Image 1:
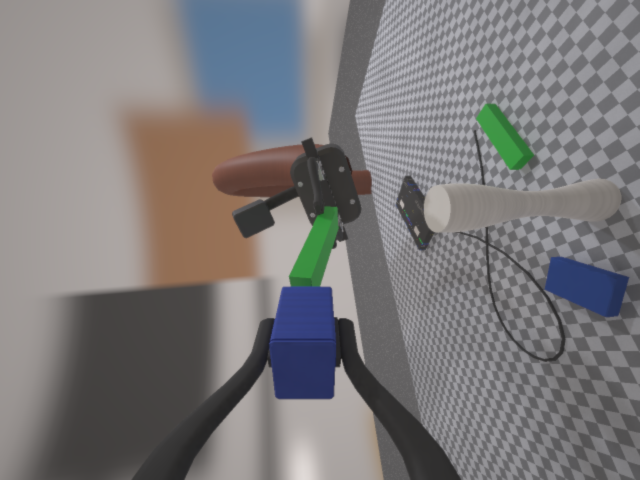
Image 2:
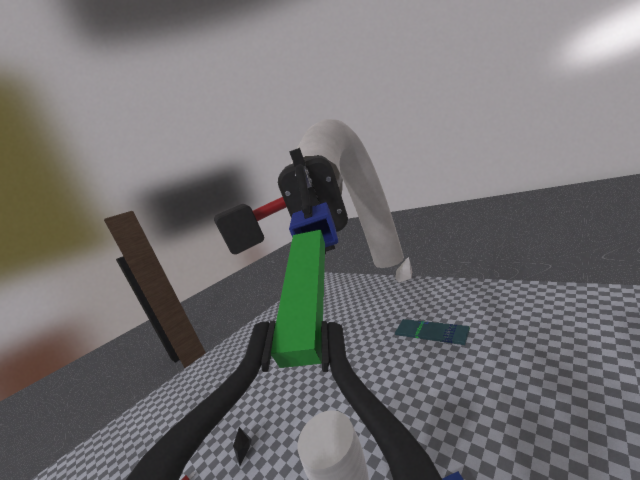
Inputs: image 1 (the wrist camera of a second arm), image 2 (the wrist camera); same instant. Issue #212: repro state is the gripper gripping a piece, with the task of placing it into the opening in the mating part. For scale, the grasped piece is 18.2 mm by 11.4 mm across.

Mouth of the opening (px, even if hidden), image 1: [307, 312]
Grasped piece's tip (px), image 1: [301, 291]
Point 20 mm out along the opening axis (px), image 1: [309, 286]
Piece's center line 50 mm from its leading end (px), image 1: [322, 238]
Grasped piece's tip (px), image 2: [309, 239]
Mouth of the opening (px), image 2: [314, 235]
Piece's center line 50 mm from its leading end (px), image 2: [302, 300]
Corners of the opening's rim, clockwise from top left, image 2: [293, 229], [326, 219], [333, 240], [302, 251]
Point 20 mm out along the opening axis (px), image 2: [314, 247]
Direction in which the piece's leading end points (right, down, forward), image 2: [0.03, -0.60, 0.80]
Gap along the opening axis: 13 mm
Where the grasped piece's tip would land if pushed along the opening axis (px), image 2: [309, 232]
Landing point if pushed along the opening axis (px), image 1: [300, 308]
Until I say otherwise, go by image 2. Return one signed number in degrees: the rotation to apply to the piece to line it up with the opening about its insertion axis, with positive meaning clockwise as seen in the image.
-4
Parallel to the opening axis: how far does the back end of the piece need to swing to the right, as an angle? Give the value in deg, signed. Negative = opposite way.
3
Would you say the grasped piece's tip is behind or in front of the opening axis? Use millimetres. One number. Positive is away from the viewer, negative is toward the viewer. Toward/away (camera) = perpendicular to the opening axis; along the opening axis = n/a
-2
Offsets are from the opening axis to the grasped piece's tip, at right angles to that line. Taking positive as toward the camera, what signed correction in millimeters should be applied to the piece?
-2 mm
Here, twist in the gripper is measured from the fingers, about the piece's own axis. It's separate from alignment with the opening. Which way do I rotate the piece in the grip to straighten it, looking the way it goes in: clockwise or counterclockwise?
clockwise
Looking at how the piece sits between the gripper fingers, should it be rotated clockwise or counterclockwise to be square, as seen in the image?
Clockwise
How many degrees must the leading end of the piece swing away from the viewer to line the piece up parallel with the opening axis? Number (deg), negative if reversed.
14
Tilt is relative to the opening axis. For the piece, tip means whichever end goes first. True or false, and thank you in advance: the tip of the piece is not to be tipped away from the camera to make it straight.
False
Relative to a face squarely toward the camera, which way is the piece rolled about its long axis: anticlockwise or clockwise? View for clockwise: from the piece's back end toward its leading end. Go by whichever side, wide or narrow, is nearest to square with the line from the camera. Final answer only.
Anticlockwise
